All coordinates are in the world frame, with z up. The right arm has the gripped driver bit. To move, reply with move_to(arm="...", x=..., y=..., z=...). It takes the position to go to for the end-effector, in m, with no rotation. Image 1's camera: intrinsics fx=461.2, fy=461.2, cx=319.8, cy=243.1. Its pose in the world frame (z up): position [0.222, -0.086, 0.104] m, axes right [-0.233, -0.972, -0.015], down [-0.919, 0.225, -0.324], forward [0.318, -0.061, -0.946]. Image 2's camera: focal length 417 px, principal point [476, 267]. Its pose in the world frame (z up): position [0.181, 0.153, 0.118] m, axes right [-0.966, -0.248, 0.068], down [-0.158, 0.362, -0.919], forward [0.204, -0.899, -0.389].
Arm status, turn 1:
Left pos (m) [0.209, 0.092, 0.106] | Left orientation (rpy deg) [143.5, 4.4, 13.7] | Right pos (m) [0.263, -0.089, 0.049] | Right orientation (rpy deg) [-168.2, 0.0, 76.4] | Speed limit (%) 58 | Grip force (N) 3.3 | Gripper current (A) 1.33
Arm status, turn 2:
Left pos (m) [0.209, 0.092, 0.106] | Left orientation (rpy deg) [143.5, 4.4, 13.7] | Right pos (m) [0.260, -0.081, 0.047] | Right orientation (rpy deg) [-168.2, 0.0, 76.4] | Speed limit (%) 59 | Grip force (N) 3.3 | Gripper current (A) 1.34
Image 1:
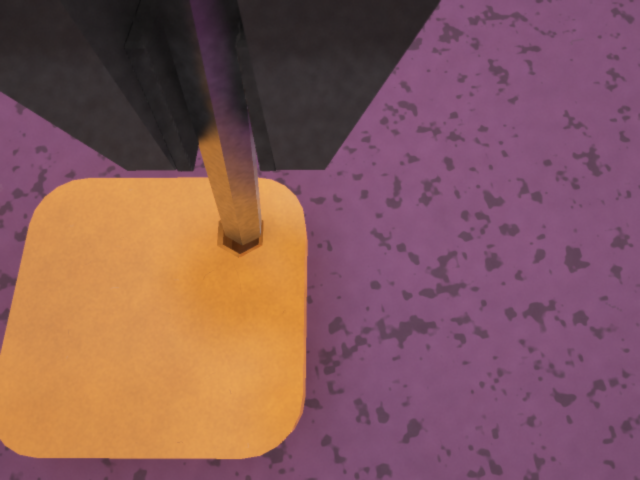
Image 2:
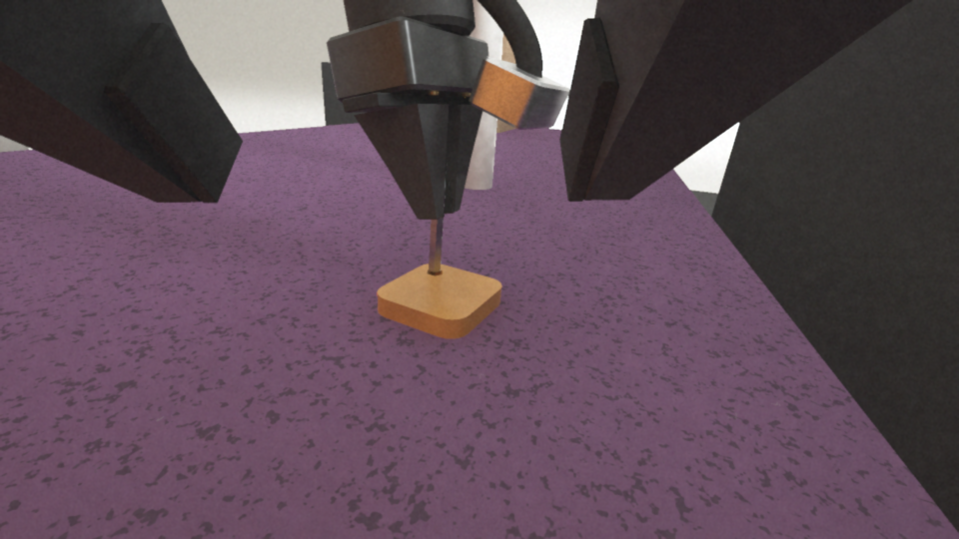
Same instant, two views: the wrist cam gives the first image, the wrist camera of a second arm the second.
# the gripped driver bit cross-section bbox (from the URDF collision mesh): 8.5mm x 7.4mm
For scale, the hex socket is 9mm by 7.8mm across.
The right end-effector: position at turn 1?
[0.263, -0.089, 0.049]

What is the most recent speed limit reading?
59%

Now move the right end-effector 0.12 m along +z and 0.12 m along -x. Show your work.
Now at [0.260, -0.081, 0.047]
Move by [-0.120, 0.000, 0.120]
x: 0.260 - 0.120 = 0.140
y: -0.081 + 0.000 = -0.081
z: 0.047 + 0.120 = 0.167
Final answer: move_to(arm="right", x=0.140, y=-0.081, z=0.167)
